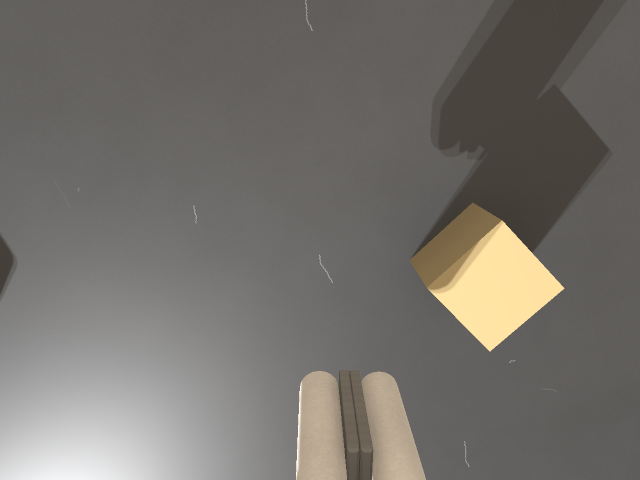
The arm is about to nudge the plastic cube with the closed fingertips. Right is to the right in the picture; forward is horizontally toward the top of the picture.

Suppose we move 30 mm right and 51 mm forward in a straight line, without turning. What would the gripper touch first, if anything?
Nothing
